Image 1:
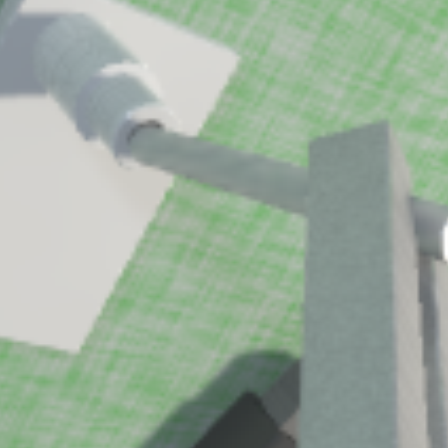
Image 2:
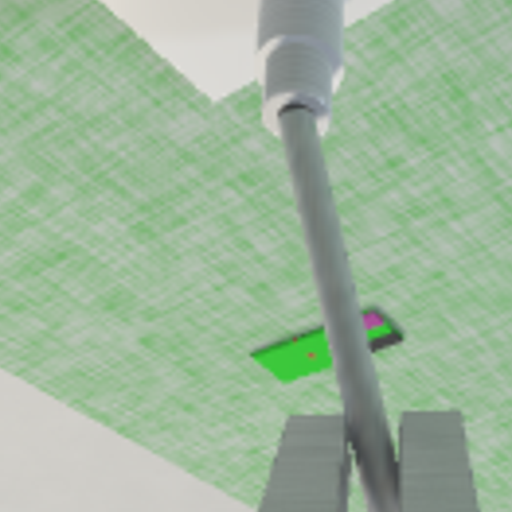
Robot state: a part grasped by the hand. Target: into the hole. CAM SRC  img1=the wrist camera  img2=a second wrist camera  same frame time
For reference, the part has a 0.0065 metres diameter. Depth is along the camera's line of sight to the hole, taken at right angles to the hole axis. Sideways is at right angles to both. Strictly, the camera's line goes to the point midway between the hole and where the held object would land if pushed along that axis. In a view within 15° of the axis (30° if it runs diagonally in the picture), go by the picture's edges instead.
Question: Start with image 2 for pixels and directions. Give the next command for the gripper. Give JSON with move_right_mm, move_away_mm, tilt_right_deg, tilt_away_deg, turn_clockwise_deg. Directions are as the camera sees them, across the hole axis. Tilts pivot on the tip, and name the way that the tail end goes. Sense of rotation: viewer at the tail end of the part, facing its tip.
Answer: {"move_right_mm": 0.1, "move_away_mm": 0.7, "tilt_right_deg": -14, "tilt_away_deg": -13, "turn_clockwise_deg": 0}

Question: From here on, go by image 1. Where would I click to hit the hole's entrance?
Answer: [147, 139]

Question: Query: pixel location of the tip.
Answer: [147, 144]

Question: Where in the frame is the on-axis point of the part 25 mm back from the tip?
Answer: [229, 169]

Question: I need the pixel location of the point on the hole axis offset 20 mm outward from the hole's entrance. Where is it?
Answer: [198, 197]

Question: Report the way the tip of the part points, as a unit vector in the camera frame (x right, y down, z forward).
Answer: [-0.58, -0.17, 0.80]

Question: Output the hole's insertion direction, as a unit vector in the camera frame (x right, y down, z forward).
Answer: [-0.47, -0.47, 0.74]

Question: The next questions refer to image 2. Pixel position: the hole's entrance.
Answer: [296, 117]

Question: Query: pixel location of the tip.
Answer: [295, 119]

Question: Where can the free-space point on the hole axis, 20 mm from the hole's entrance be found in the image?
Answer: [292, 201]

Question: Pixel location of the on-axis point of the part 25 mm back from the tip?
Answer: [325, 244]

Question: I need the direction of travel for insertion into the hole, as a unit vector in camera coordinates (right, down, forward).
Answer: [-0.03, -0.82, 0.57]

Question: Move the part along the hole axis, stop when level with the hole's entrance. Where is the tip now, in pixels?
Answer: [296, 115]

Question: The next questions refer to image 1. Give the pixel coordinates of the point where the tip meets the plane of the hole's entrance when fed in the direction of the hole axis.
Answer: [144, 141]

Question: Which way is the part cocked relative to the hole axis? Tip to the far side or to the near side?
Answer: far side
